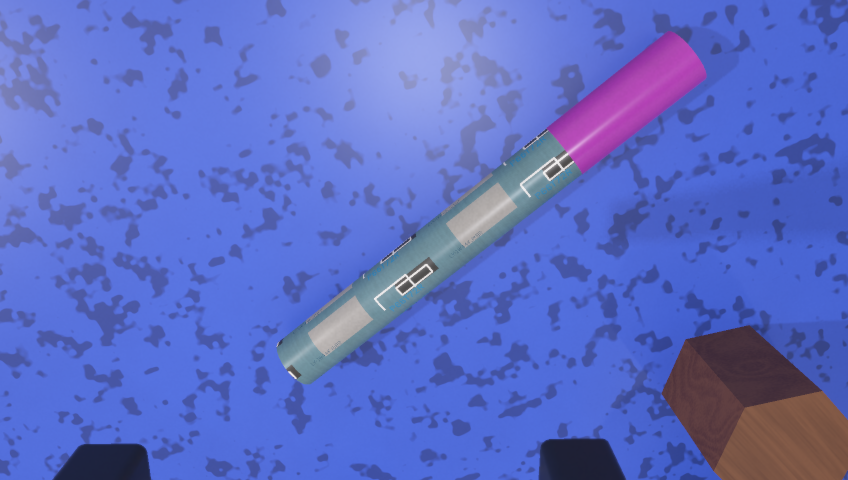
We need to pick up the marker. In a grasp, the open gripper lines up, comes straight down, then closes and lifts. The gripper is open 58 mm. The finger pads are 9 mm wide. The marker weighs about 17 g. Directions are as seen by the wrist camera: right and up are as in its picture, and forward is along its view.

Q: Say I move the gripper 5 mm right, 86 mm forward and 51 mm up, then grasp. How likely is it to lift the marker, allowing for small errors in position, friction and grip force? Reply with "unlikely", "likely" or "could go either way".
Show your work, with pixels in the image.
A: Open fingertips: (293, 184) and (505, 183)
Their height above the table: 10 mm
Way in: a finger hits the marker at (508, 204).
Answer: unlikely

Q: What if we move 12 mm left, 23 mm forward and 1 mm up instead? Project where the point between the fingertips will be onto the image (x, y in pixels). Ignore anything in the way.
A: (293, 423)
